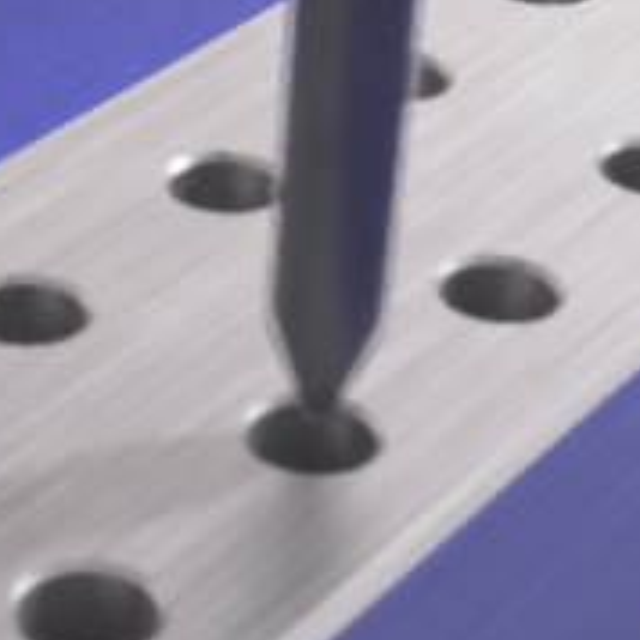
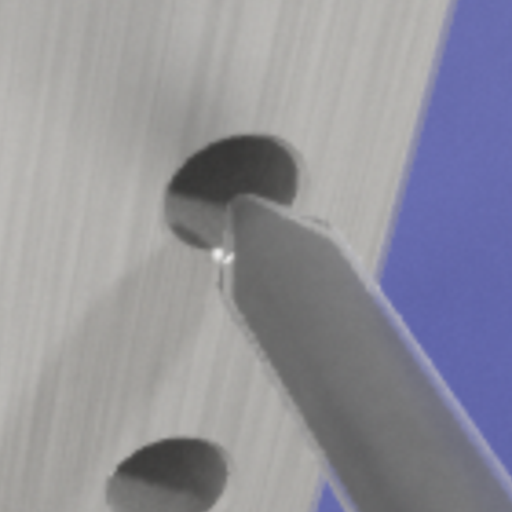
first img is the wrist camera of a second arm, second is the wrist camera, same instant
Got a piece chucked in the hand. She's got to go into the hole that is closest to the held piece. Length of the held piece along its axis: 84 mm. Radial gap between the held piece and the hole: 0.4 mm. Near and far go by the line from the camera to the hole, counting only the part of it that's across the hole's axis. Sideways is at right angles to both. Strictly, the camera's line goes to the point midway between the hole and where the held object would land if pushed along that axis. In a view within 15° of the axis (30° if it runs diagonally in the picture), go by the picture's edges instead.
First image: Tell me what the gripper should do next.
It's lined up and straight, so slide it straight in.
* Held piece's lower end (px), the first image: (316, 415)
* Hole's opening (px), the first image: (313, 433)
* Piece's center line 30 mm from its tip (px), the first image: (351, 48)
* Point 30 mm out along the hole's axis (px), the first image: (345, 66)
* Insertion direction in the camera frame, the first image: [-0.05, 0.76, 0.64]
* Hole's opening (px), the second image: (234, 199)
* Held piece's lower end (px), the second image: (241, 206)
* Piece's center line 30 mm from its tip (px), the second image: (409, 468)
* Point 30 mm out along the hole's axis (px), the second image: (394, 453)
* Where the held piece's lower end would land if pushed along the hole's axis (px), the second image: (235, 195)
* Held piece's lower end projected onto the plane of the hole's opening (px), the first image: (315, 431)
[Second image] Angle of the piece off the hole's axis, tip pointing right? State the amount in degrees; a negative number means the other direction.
0
